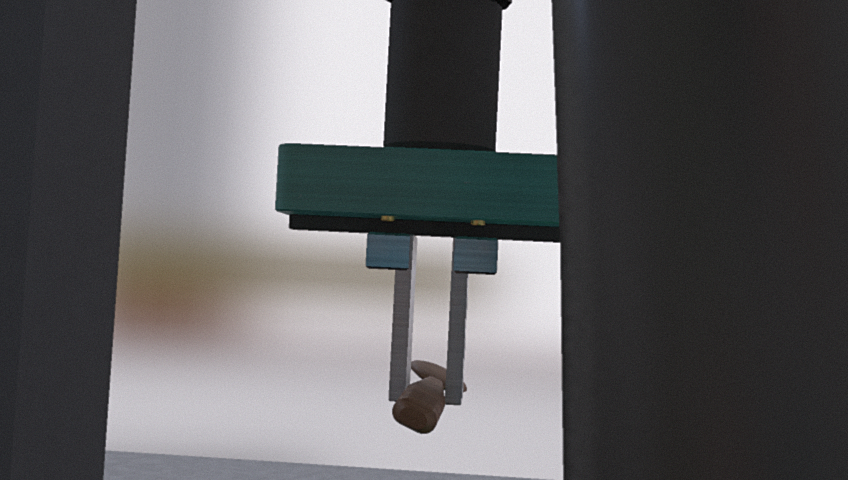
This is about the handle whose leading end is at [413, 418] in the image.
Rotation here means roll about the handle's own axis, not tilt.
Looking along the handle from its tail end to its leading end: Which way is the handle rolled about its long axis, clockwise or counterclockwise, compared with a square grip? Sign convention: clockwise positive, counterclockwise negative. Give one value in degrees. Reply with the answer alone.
-23

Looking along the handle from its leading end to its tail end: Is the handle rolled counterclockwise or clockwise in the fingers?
clockwise
